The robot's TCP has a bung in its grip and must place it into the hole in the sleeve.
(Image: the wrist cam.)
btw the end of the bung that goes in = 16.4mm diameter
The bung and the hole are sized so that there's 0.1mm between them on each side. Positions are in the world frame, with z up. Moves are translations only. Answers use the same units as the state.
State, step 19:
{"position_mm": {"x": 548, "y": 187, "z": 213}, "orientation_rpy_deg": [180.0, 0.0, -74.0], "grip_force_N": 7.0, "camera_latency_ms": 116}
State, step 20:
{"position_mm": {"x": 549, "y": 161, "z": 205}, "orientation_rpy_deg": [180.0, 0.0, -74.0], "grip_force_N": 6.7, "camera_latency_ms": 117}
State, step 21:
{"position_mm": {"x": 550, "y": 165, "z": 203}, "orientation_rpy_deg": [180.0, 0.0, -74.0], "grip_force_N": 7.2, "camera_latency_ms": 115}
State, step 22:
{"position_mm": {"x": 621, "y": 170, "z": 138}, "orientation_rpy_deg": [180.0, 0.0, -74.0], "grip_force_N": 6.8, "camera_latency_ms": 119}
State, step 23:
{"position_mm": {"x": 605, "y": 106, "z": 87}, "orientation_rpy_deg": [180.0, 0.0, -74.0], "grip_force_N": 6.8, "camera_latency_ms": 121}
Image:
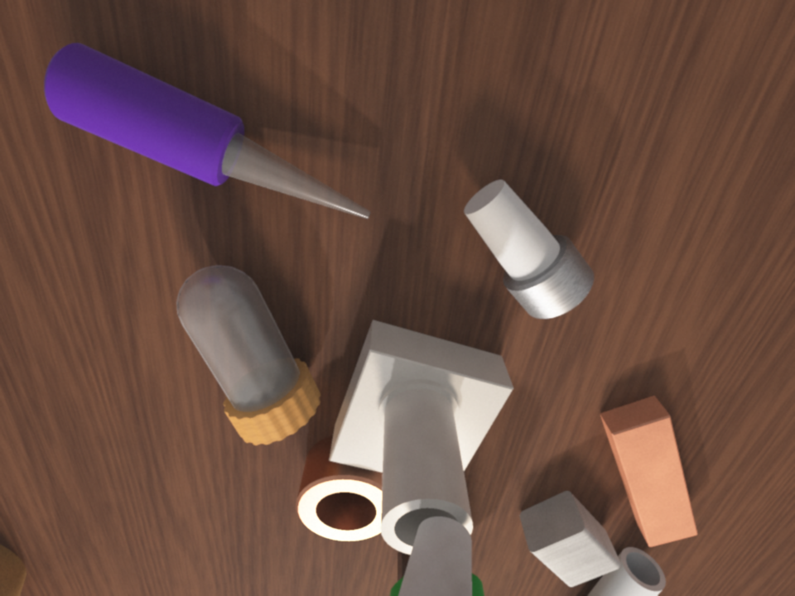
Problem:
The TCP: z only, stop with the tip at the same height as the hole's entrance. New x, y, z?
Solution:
{"x": 605, "y": 106, "z": 85}

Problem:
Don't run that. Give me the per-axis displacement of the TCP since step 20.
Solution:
{"x": 56, "y": -55, "z": -118}

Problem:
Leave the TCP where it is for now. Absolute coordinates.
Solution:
{"x": 605, "y": 106, "z": 87}

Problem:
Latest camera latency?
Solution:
121 ms
